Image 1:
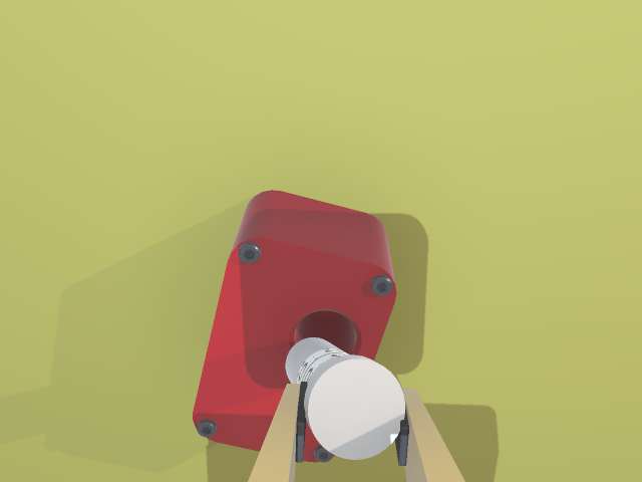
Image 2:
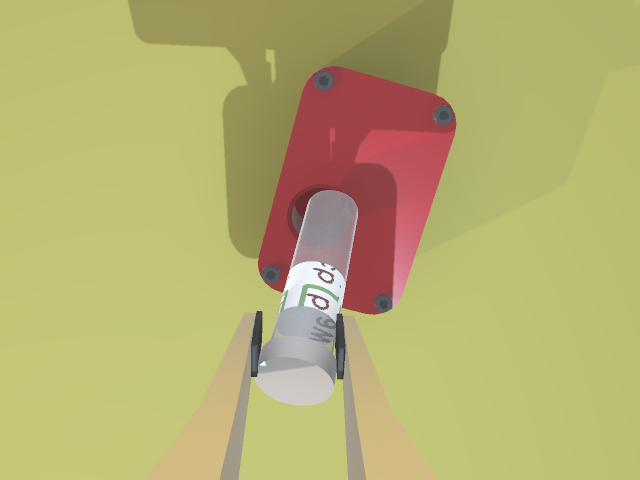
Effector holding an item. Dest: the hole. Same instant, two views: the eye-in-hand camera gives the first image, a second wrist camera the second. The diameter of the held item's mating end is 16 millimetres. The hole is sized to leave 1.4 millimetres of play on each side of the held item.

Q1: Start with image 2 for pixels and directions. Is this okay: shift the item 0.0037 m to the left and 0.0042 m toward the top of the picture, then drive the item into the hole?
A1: No. That move goes the wrong way. Tilt the item's back end 10 degrees to the right and 27 degrees toward the top of the picture, pivoting on its tip. Shift the item 0.0037 m to the left and 0.0042 m toward the bottom of the picture. Then push it straight in.
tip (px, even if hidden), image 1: x=312, y=364
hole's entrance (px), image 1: x=325, y=340
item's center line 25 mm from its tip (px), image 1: x=325, y=377
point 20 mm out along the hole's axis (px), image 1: x=324, y=381
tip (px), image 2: x=333, y=208
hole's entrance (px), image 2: x=320, y=217
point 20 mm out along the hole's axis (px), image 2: x=322, y=232
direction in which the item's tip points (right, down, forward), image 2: [0.15, -0.67, 0.73]
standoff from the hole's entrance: 0.0062 m
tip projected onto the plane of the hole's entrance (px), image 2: x=332, y=204
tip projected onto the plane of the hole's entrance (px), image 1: x=313, y=352

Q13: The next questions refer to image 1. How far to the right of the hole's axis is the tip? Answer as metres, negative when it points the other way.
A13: -0.0035

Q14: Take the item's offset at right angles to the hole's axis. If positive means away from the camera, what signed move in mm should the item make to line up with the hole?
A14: -4.4 mm

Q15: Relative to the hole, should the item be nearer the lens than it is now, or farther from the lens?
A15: Nearer
